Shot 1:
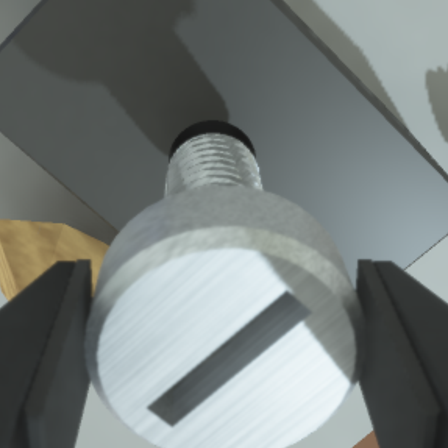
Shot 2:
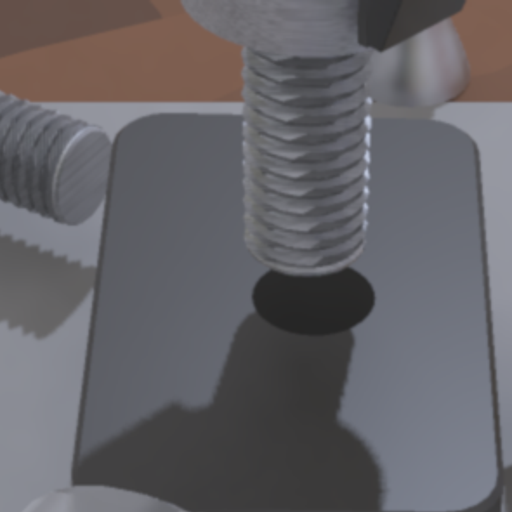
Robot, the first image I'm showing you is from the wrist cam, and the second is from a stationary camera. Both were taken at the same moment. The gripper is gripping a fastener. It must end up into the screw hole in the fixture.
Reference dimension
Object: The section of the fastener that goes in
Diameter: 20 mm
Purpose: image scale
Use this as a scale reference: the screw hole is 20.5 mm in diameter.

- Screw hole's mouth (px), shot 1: [212, 161]
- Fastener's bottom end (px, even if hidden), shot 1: [212, 173]
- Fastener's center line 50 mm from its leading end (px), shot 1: [224, 323]
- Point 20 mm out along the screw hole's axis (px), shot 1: [213, 199]
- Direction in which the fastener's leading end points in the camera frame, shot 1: [-0.02, -0.33, 0.94]
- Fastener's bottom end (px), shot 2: [305, 243]
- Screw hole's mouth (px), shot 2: [313, 296]
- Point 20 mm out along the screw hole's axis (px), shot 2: [314, 196]
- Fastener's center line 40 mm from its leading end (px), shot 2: [308, 16]
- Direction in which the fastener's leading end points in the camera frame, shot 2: [-0.06, 0.71, 0.70]
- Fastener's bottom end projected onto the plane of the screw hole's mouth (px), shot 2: [305, 302]
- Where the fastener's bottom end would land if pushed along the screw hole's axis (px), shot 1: [212, 153]
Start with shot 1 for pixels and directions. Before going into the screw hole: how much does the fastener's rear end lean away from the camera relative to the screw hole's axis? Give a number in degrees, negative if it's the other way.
2
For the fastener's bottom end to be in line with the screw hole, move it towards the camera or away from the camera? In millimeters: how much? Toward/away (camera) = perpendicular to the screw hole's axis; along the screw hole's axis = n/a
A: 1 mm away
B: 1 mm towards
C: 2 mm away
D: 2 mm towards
C
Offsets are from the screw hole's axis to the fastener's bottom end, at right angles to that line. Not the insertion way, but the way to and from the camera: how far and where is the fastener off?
2 mm too close to the camera
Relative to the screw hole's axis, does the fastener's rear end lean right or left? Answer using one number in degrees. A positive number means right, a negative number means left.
1
